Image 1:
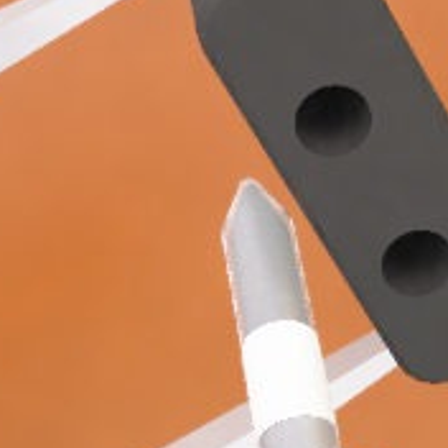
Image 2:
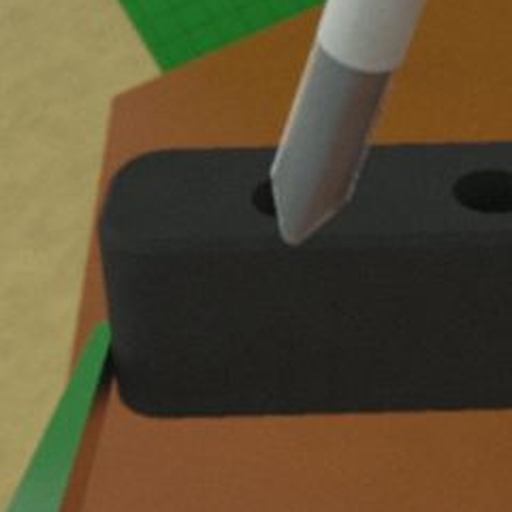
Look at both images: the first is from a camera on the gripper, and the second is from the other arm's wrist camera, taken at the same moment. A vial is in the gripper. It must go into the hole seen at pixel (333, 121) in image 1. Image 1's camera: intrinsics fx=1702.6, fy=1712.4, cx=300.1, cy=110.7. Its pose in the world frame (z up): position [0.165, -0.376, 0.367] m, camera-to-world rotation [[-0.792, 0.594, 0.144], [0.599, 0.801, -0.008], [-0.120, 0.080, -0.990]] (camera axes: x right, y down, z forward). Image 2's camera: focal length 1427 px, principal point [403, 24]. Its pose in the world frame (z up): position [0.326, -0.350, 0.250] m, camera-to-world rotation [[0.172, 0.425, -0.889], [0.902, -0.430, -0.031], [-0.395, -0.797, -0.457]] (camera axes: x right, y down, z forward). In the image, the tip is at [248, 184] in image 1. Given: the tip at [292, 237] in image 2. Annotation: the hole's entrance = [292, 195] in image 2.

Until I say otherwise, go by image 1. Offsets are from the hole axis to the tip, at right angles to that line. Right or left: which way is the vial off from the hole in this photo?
It's off to the left.

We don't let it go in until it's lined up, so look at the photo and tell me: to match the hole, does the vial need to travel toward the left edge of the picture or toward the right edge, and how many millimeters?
Toward the right edge, 12 mm

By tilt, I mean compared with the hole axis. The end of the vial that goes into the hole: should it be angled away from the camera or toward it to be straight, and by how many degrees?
Away from the camera, 19°

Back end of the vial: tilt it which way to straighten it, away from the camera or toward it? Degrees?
Toward the camera, 19°

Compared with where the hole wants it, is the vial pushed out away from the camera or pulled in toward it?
Pushed out

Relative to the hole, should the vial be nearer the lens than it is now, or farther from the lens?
Nearer
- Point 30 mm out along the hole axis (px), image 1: [374, 237]
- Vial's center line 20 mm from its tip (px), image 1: [273, 313]
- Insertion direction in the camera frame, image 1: [-0.12, -0.39, 0.91]
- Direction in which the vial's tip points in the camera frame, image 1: [-0.16, -0.67, 0.73]
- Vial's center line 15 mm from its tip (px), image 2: [332, 124]
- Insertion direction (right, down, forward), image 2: [0.01, 0.90, 0.43]
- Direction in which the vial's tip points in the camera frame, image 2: [-0.30, 0.80, 0.51]
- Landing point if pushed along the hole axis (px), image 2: [293, 259]
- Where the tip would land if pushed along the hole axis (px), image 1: [246, 174]

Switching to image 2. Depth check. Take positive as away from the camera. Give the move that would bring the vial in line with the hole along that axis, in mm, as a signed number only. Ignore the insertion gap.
+12

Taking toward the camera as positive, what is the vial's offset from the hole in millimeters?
12 mm
